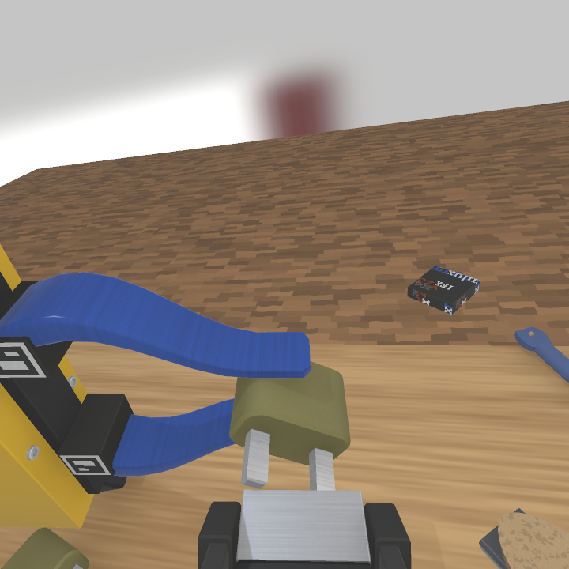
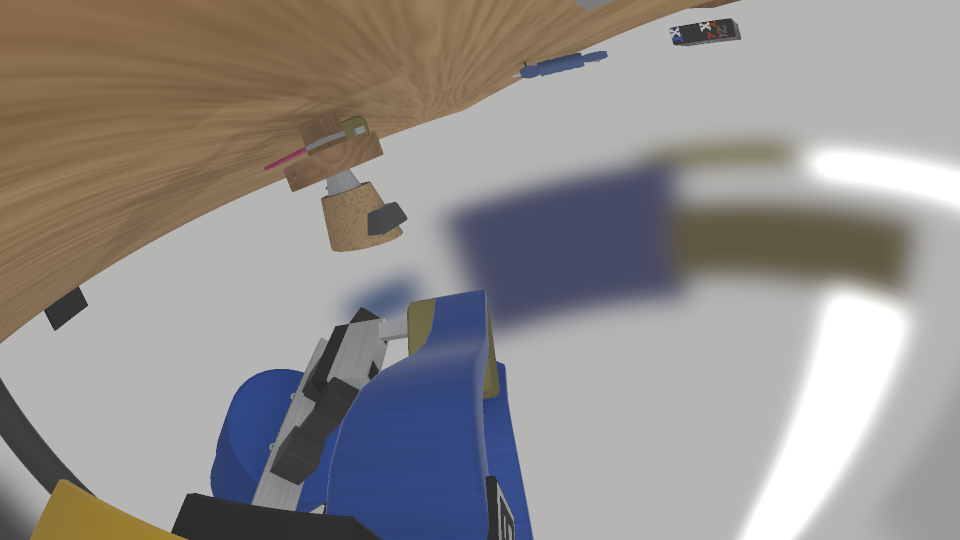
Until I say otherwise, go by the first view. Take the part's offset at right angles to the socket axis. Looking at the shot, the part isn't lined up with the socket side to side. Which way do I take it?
Right
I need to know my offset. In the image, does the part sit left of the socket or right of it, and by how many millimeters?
Left of it, 3 mm
